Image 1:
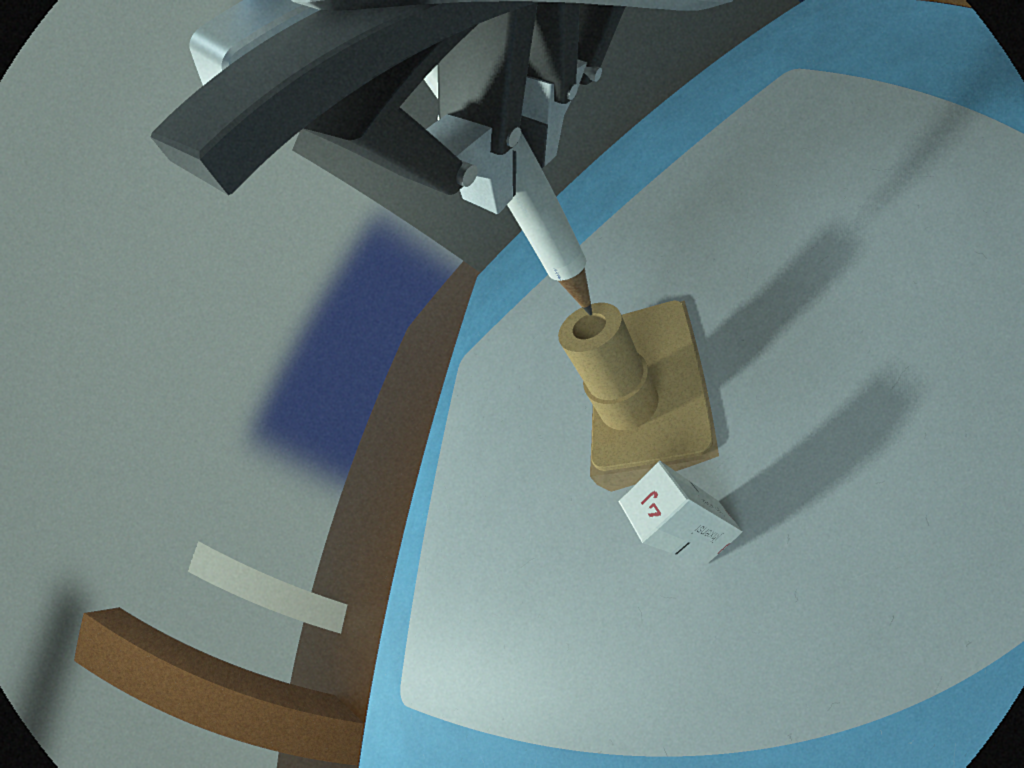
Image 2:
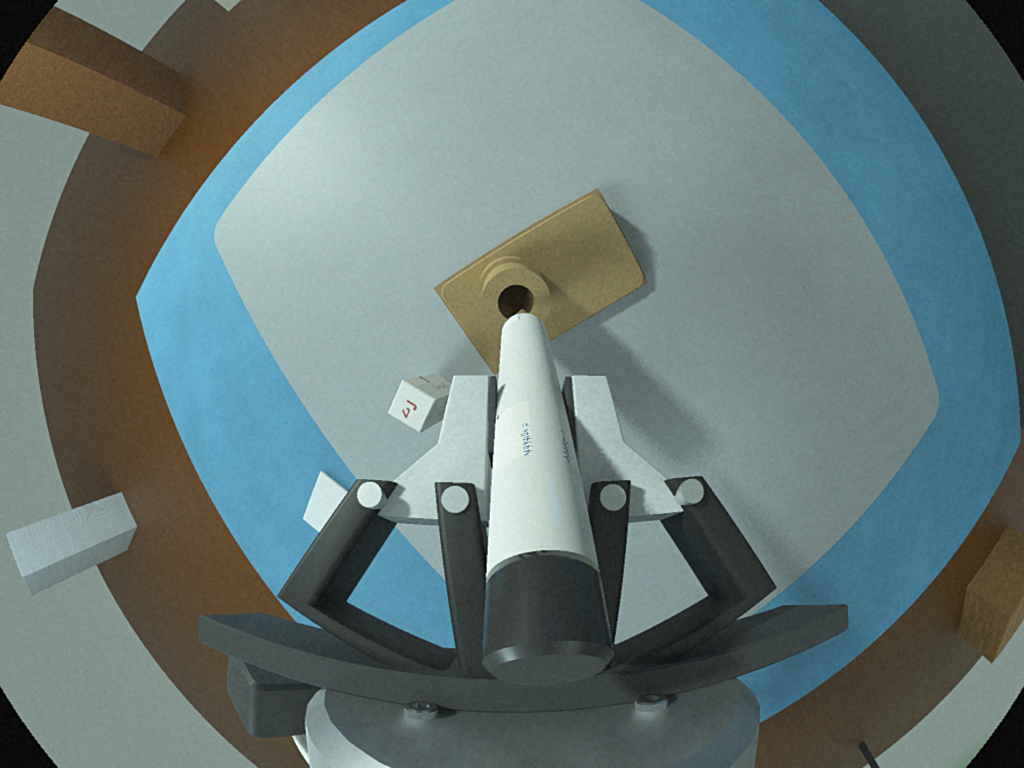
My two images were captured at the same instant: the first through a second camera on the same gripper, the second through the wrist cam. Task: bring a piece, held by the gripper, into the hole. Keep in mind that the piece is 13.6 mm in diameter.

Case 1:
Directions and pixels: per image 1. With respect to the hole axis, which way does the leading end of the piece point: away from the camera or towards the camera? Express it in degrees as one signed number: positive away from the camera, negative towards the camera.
6
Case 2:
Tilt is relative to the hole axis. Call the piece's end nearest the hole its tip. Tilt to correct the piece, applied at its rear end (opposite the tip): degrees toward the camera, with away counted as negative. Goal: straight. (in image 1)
-6°
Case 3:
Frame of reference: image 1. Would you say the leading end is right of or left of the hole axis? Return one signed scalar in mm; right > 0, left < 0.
2.7
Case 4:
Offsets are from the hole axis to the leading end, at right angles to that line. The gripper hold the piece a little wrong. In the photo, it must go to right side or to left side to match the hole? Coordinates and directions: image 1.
Left side
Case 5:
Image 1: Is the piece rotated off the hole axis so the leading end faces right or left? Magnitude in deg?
1 degree left
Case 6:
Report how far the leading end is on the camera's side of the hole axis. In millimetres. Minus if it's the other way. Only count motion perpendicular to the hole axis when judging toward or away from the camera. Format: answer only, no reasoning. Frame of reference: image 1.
0.4
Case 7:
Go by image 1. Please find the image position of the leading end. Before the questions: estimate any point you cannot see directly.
(590, 314)
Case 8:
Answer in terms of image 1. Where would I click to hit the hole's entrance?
(589, 325)
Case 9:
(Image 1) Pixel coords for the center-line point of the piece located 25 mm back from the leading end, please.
(566, 265)
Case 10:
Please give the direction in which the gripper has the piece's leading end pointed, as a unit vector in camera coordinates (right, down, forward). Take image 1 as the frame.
[0.46, 0.52, 0.72]
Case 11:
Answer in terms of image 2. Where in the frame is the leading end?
(522, 310)
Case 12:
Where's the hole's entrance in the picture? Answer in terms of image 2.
(516, 302)
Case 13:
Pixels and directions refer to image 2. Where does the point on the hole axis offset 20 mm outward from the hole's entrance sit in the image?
(520, 313)
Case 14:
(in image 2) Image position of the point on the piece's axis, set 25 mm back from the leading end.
(524, 335)
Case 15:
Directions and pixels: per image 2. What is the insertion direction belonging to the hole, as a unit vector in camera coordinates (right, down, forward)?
[-0.05, -0.38, 0.92]
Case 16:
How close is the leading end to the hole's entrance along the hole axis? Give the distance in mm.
4.9 mm
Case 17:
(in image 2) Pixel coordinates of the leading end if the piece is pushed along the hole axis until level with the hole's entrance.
(521, 308)
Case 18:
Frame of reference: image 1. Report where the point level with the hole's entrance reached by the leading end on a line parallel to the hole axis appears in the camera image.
(595, 323)
